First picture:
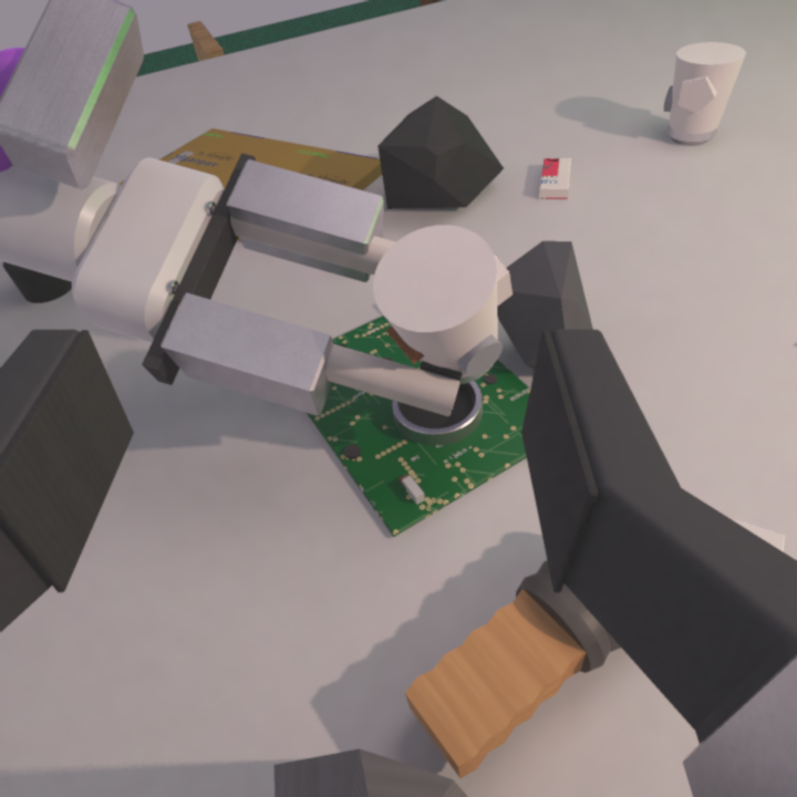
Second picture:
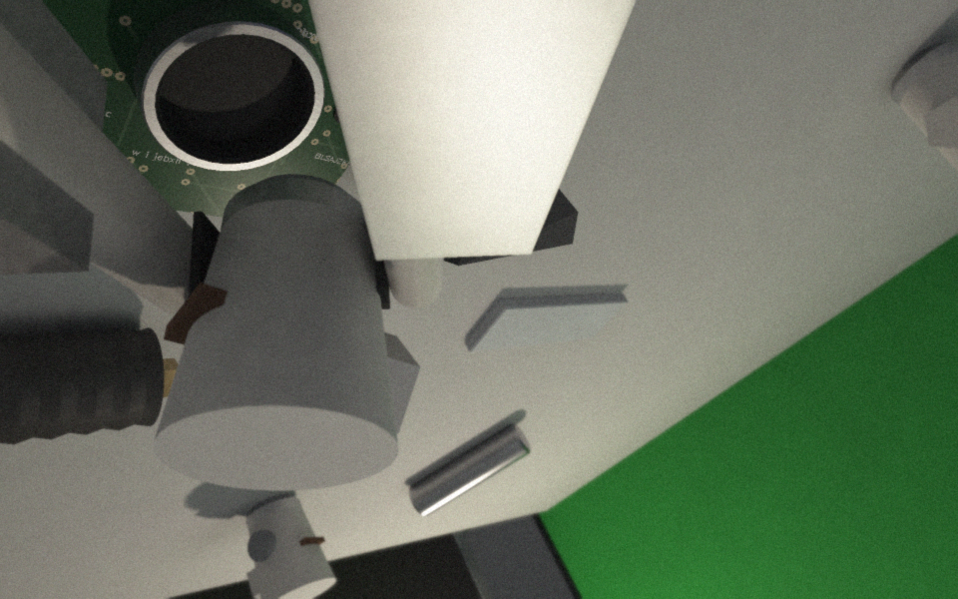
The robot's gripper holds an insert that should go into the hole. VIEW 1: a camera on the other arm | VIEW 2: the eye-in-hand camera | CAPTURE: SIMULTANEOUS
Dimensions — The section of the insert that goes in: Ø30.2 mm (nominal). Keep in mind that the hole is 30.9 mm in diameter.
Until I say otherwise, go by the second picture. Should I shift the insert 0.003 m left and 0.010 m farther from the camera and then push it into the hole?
Not yet. That move goes the wrong way. Swing the insert's rear end 21° right and 3° farther from the camera, pivoting on its tip. Shift the insert 0.003 m left and 0.010 m closer to the camera. Then slide it straight in.
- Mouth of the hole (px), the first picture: [436, 398]
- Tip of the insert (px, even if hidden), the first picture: [460, 352]
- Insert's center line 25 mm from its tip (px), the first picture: [449, 320]
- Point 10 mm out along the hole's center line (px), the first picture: [434, 381]
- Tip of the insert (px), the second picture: [301, 214]
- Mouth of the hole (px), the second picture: [239, 104]
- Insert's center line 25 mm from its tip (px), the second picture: [293, 316]
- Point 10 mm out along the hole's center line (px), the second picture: [252, 135]
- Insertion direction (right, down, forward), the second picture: [-0.43, -0.78, 0.46]
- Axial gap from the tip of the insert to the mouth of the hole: 0.025 m
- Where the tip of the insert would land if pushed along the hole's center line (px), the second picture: [267, 135]
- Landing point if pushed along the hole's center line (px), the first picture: [462, 397]
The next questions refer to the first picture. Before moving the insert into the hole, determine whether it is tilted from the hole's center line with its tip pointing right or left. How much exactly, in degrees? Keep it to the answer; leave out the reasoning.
9° right
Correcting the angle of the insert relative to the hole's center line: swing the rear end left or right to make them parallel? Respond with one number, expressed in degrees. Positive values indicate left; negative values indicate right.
-9
